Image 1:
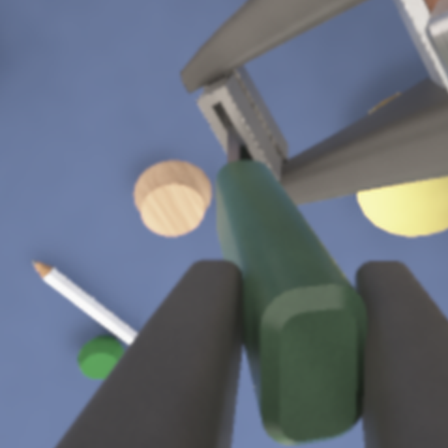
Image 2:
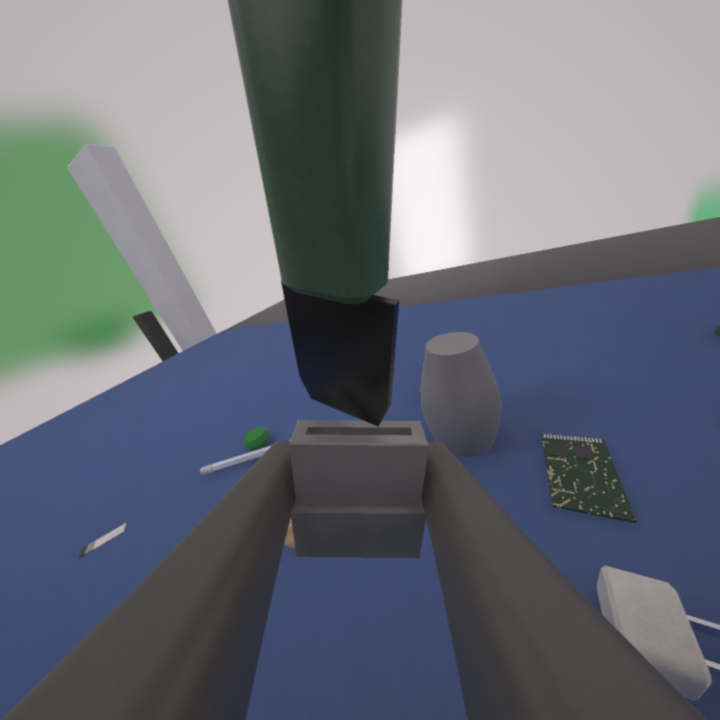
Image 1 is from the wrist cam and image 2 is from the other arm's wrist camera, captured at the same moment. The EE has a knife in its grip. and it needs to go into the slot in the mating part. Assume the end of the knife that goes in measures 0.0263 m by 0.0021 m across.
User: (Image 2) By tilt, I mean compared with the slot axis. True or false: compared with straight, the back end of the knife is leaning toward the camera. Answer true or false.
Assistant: true

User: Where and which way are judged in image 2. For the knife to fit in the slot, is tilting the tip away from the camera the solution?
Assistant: No

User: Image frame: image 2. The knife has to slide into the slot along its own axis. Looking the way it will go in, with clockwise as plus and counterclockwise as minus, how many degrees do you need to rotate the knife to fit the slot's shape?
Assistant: -28.8°

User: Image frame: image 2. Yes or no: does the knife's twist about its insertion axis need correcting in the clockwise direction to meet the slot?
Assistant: No

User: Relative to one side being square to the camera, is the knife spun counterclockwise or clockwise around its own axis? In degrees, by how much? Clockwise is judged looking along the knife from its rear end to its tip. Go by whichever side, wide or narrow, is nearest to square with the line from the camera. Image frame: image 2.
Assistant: Clockwise, 34.7 degrees

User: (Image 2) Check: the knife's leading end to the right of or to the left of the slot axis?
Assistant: Left

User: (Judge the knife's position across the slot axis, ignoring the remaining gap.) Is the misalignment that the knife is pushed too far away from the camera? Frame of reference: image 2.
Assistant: Yes

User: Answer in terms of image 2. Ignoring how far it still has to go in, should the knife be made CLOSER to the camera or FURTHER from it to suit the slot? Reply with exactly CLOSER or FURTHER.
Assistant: CLOSER
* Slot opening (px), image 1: (238, 142)
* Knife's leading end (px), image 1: (228, 165)
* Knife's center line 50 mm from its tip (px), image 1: (252, 221)
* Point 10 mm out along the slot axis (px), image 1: (235, 153)
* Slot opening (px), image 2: (359, 431)
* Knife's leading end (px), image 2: (343, 410)
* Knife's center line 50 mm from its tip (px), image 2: (328, 197)
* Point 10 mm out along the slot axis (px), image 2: (359, 397)
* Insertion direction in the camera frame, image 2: [-0.01, 0.92, 0.40]
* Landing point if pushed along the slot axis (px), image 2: (343, 418)
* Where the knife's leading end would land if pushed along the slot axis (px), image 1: (229, 163)

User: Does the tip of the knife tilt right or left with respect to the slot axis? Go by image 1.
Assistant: Left

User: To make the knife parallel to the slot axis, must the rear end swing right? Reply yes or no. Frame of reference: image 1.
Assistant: No
